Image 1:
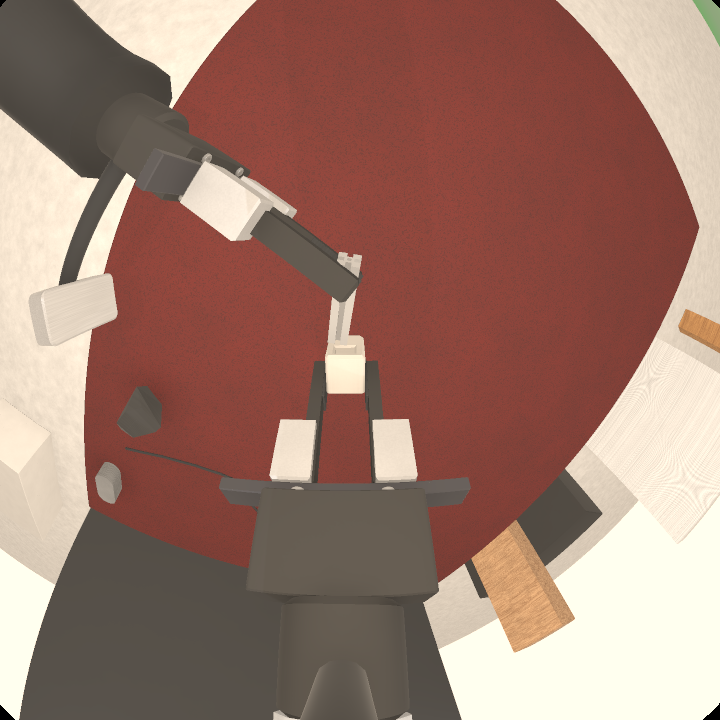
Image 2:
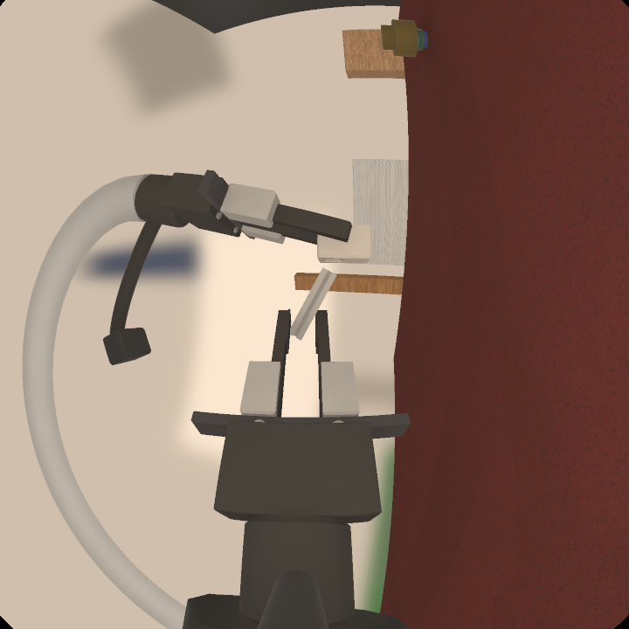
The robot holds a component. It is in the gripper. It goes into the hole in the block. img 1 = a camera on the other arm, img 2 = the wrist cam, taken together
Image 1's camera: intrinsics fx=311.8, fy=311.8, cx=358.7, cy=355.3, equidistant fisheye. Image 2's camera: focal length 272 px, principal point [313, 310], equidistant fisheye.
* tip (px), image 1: [338, 337]
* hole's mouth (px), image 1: [344, 349]
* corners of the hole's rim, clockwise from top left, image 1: [335, 345], [354, 345], [354, 352], [334, 352]
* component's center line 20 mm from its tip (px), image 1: [342, 308]
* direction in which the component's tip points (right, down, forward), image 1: [-0.14, 0.63, 0.76]
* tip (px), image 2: [329, 271]
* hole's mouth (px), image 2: [333, 260]
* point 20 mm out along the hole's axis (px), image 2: [332, 290]
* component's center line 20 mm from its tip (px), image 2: [314, 298]
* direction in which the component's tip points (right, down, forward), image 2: [0.47, -0.87, -0.16]
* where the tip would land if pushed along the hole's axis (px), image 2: [329, 259]
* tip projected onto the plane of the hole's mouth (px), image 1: [338, 350]
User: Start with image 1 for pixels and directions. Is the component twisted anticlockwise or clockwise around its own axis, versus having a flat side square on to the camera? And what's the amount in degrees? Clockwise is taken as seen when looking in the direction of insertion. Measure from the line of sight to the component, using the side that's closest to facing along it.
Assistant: clockwise, 3°
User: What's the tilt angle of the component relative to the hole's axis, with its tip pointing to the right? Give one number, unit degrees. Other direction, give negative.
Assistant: -6
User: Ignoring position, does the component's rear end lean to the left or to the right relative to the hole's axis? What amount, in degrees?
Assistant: right, 6°
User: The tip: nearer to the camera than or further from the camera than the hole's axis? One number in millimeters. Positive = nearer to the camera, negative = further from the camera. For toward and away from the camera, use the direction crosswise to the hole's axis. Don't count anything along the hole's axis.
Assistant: 2
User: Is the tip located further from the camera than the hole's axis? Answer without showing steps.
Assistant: no
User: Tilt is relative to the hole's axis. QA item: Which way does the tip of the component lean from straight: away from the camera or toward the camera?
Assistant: The tip leans 29° away from the camera.
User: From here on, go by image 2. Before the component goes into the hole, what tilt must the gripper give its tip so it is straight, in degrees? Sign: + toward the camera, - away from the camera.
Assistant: -9°
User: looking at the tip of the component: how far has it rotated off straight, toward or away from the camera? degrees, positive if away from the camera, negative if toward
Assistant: -9°
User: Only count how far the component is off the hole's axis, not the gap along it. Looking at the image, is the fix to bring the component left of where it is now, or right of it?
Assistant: The fix is to bring it right.
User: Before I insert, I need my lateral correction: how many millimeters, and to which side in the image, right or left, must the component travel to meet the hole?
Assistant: 2 mm, right
